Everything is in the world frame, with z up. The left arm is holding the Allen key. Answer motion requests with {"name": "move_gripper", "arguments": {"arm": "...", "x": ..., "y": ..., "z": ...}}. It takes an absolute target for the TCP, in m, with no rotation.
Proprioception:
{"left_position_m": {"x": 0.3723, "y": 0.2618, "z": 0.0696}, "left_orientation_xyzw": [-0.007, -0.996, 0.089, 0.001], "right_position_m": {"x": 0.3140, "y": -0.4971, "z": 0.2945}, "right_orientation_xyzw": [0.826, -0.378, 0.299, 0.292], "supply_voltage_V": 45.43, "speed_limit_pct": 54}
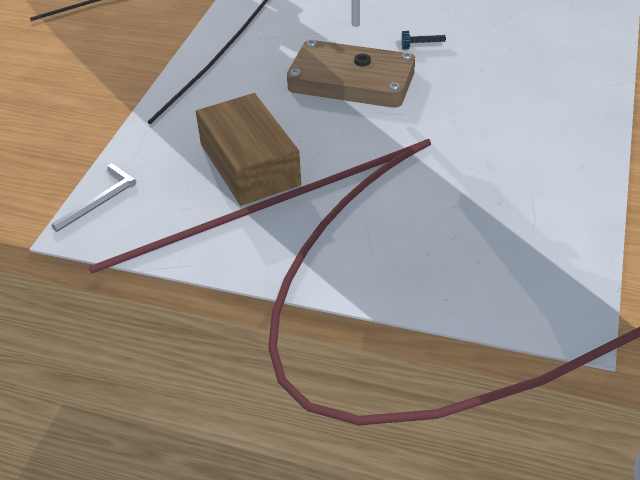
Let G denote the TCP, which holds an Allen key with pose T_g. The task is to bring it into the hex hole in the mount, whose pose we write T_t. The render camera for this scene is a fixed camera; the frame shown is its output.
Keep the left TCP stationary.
{"name": "move_gripper", "arguments": {"arm": "left", "x": 0.3723, "y": 0.2618, "z": 0.0696}}

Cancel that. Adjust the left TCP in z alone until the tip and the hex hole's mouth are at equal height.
{"name": "move_gripper", "arguments": {"arm": "left", "x": 0.3723, "y": 0.2618, "z": 0.0463}}
